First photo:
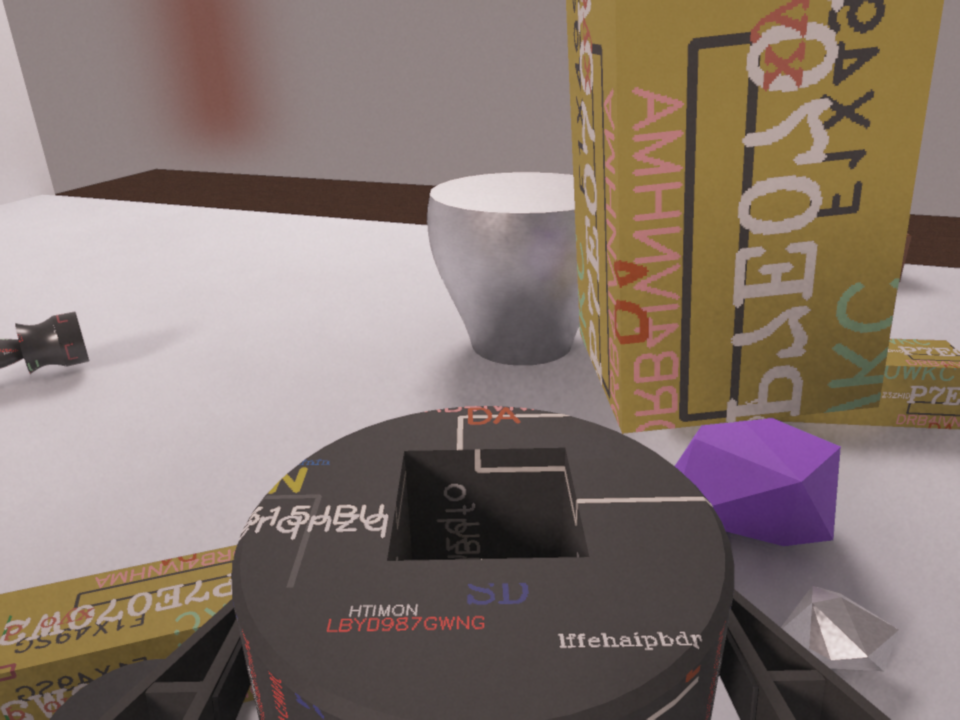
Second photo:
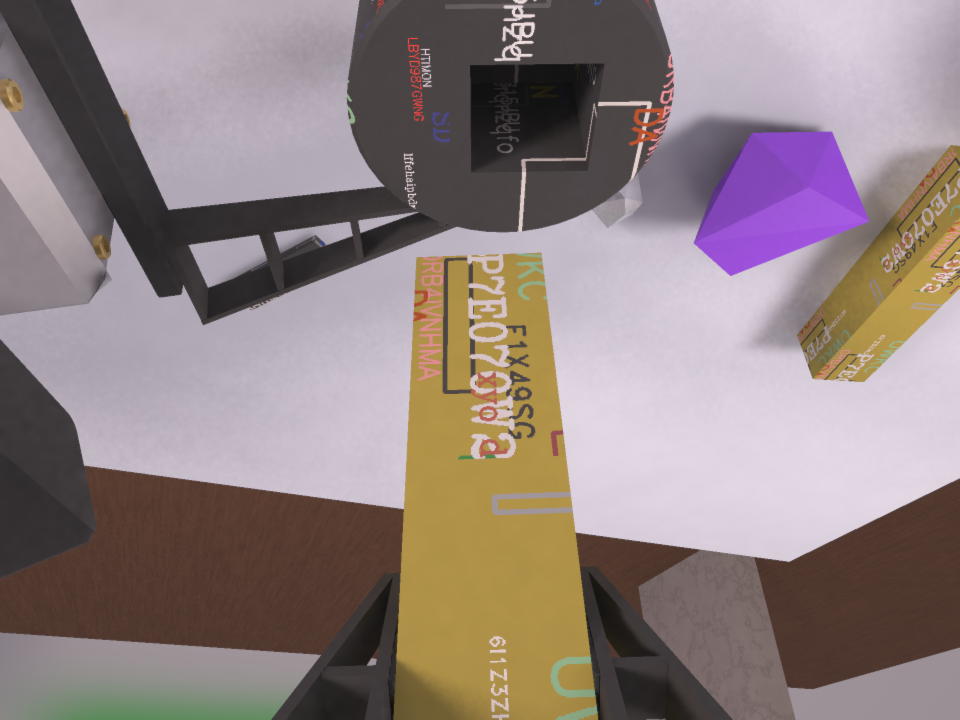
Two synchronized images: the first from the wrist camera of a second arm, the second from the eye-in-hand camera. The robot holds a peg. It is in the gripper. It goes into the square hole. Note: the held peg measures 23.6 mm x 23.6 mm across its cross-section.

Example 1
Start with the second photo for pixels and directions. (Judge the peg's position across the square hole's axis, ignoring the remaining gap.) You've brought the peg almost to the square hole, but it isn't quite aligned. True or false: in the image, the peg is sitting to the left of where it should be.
True
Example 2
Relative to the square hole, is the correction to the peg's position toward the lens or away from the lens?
Toward the lens
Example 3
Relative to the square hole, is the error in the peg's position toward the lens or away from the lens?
Away from the lens
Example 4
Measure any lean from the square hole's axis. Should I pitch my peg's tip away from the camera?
No.
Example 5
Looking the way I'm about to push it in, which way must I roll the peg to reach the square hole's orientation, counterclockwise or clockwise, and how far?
Clockwise, 1.6°.
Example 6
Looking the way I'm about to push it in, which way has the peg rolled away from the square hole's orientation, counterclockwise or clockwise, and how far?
Counterclockwise, 1.6°.
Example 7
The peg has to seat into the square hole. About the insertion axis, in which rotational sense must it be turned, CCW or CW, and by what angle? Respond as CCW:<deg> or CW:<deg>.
CW:1.6
